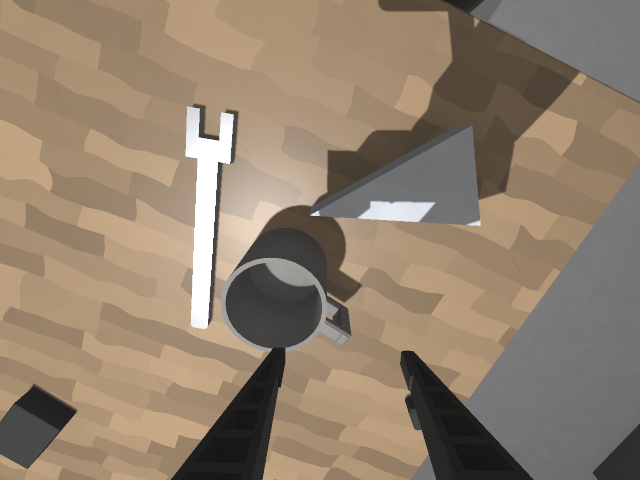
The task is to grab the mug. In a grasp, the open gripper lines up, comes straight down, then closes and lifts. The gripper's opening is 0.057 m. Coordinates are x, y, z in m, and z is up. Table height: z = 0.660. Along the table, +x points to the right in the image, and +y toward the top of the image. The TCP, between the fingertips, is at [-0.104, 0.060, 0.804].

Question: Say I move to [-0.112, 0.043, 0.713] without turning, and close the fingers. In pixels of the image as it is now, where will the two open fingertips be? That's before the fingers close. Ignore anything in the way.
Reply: [290, 296] and [363, 298]

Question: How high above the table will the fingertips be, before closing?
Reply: 0.053 m

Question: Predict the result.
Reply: It's held firmly, and lifts cleanly.
